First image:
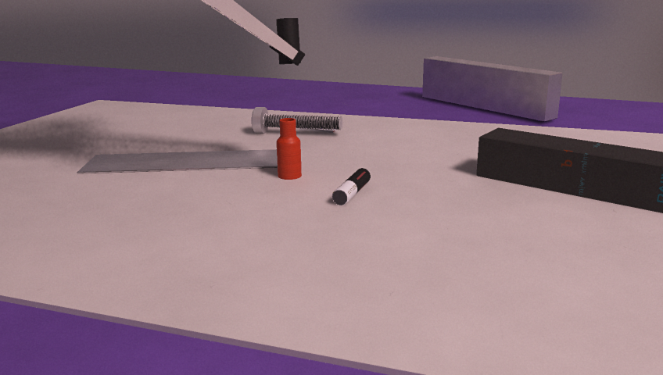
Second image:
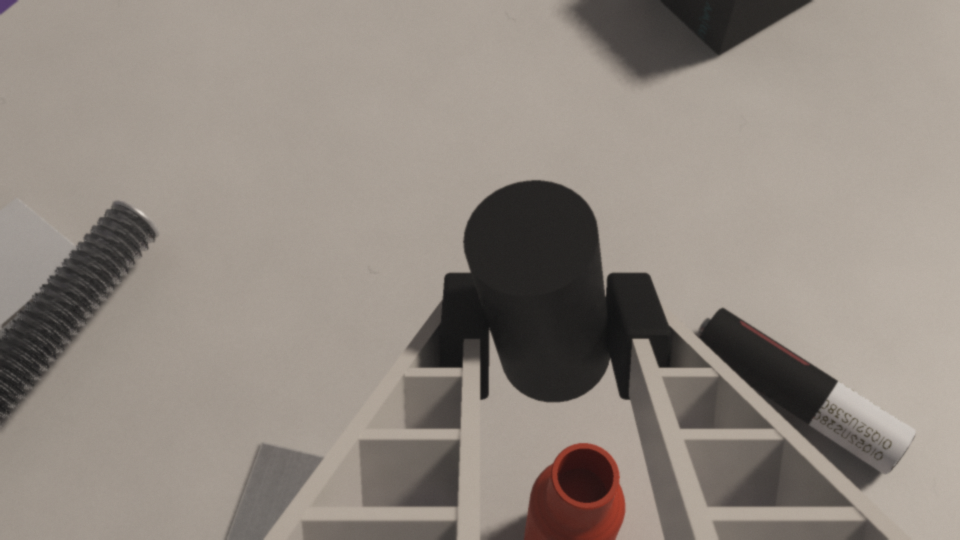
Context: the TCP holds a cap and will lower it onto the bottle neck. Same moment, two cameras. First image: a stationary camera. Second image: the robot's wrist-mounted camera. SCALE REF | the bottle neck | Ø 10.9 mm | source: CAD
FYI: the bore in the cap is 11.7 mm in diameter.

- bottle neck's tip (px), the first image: (287, 119)
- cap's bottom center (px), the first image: (290, 63)
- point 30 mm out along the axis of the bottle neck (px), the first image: (285, 74)
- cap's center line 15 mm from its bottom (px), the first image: (288, 40)
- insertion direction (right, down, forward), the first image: [0.01, 0.94, 0.34]
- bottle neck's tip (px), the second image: (585, 475)
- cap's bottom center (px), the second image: (555, 351)
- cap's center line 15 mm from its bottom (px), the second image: (543, 297)
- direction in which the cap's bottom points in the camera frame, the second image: [0.15, 0.49, 0.86]
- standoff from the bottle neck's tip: 36 mm
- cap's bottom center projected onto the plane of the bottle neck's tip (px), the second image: (541, 446)
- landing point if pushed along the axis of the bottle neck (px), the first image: (292, 117)

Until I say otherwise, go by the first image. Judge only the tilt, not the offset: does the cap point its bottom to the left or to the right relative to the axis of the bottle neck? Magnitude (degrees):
right, 2 degrees

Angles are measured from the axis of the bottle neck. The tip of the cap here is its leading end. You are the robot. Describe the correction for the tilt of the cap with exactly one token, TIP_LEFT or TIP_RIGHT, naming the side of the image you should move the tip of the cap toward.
TIP_LEFT

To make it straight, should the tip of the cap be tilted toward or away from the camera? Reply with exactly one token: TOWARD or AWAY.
AWAY

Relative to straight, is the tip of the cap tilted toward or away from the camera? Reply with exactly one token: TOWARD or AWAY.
TOWARD

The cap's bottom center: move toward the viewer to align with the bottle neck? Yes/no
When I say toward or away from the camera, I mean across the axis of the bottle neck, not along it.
yes

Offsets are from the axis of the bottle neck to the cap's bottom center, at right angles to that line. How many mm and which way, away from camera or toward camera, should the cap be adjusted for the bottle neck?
8 mm toward the camera.
